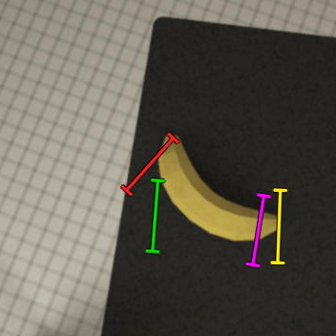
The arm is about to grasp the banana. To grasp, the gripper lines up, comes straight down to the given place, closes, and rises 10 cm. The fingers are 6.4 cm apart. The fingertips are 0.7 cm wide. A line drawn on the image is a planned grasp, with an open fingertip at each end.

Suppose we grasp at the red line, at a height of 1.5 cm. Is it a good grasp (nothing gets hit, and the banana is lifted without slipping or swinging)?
No.
